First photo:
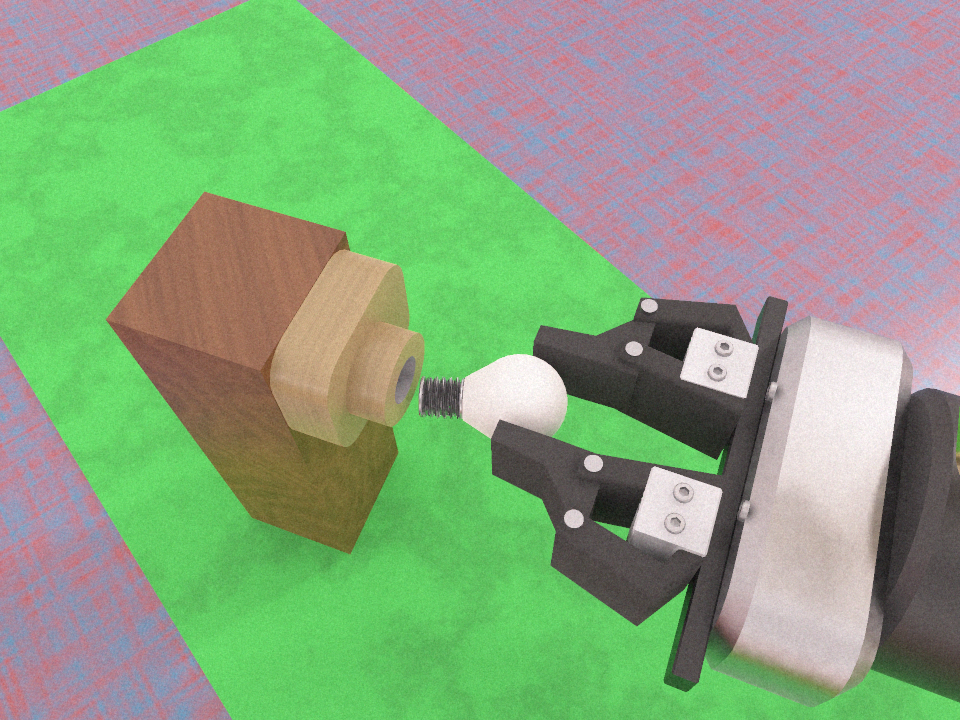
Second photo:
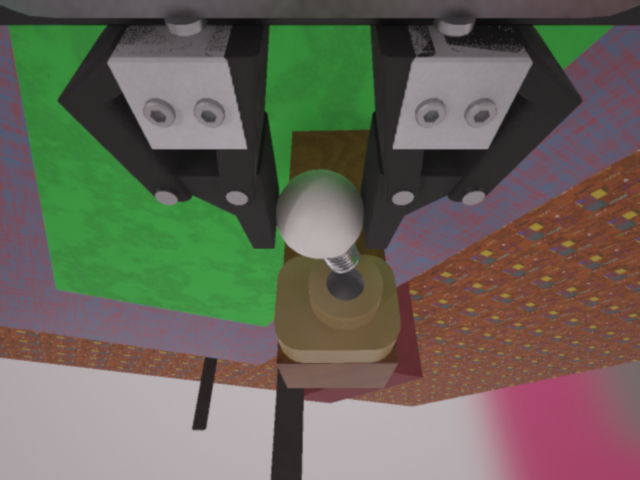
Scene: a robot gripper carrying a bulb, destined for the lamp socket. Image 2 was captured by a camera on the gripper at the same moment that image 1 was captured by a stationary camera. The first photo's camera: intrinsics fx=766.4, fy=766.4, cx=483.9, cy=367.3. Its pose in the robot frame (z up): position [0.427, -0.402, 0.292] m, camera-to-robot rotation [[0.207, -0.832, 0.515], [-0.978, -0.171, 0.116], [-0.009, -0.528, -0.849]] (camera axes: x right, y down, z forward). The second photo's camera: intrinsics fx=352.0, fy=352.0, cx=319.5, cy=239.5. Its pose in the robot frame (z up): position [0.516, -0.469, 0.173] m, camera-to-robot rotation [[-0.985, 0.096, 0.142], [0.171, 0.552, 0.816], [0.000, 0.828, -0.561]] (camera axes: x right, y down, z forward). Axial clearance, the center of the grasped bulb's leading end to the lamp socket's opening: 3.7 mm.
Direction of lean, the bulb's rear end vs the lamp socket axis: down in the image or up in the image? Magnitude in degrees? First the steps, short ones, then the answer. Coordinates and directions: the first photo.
Leading end at [421, 396]
30 mm back along its center line: [529, 402]
If it were straight, that would be at [524, 429]
The difference has a component of 28.3 px up in the image
At about 3.69 px/mm, that's 28.3 / 3.69 = 7.7 mm
Its rear end leans asin(7.7 / 30) = 15° that way, so its leading end points down in the image
=> 15 degrees up

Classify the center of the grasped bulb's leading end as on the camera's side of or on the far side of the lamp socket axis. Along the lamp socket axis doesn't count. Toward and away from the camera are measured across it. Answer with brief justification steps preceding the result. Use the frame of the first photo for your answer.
The first photo: leading end at [421, 396], lamp socket at [405, 380]
The second photo: leading end at [343, 259], lamp socket at [345, 282]
Let g be the gap along the axis, d the offset away from the first photo's camera, and s the offset downward in the first photo
s ≈ 2.9 mm
In the first photo it looks 5.5 mm out along the axis: 0.96 g + 0.28 d = 5.5
In the second photo it looks 8.4 mm out along the axis: 0.46 g + 0.74 d + 0.49 s = 8.4
Solving: g = 3.6 mm, d = 7.2 mm
=> Far side

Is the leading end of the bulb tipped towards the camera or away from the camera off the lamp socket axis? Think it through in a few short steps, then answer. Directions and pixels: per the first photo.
If it were straight, the bulb would be seen about 75° from end-on
It's seen about 82° from end-on
Its rear end leans 82 - 75 = 7° away from the camera, so its leading end points towards the camera
=> Towards

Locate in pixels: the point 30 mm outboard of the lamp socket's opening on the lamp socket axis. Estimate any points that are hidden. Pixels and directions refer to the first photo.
[510, 413]

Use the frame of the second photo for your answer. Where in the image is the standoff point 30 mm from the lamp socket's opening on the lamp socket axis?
[349, 234]

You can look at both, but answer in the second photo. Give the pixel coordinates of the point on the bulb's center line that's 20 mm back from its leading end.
[327, 228]

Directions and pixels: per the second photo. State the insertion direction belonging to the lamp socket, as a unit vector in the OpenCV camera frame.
[0.02, 0.56, 0.83]

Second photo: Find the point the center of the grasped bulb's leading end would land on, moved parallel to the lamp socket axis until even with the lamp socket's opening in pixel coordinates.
[343, 264]

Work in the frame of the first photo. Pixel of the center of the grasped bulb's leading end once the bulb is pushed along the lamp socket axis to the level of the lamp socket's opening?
[408, 392]
